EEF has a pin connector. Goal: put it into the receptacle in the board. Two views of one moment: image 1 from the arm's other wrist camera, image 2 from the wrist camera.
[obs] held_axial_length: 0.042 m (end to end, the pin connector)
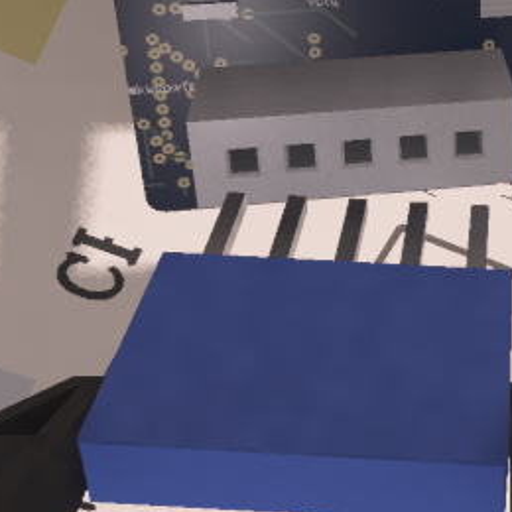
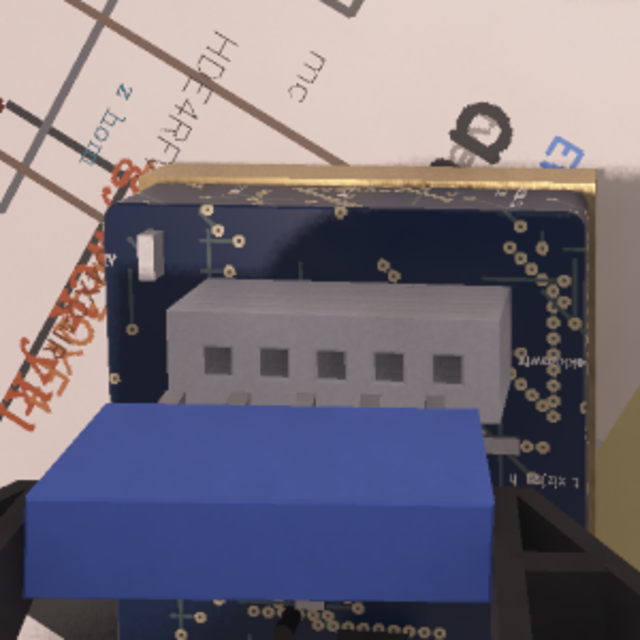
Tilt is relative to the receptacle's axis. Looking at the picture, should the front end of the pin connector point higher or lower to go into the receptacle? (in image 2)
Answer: higher
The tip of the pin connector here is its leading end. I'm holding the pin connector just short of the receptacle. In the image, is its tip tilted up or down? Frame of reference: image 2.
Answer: Down
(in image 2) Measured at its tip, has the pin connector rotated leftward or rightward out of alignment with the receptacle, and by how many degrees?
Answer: Leftward, 10°
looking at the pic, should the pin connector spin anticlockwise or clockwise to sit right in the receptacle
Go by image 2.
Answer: anticlockwise
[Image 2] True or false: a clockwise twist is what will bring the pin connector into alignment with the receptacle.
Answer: False
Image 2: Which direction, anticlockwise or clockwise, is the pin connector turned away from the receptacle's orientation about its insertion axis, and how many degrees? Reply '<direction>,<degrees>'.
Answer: clockwise,2
